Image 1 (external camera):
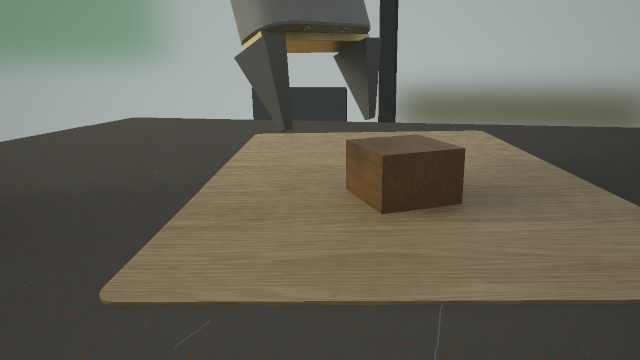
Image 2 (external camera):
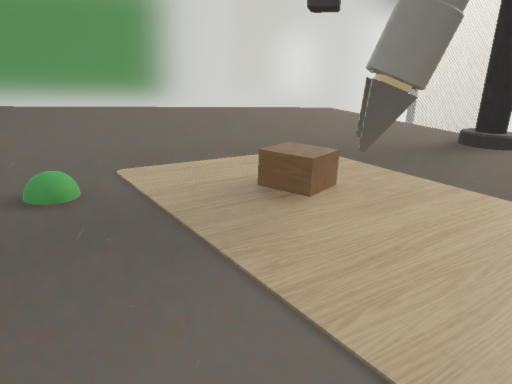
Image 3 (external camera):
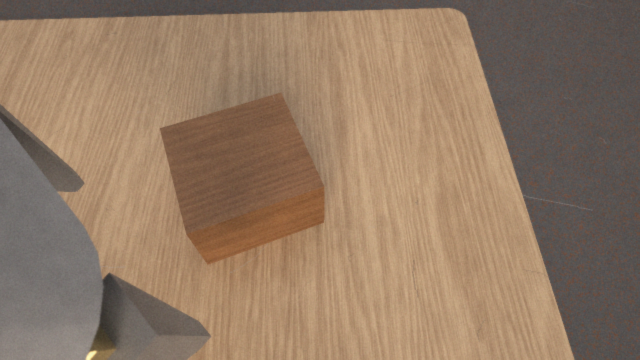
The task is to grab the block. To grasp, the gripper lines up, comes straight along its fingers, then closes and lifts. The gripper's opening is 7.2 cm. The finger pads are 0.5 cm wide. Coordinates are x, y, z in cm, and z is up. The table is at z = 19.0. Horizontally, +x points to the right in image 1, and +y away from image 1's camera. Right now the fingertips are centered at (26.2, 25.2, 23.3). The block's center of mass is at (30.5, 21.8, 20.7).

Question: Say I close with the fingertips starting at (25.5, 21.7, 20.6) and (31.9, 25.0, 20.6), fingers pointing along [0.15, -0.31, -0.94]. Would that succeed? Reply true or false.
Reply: false
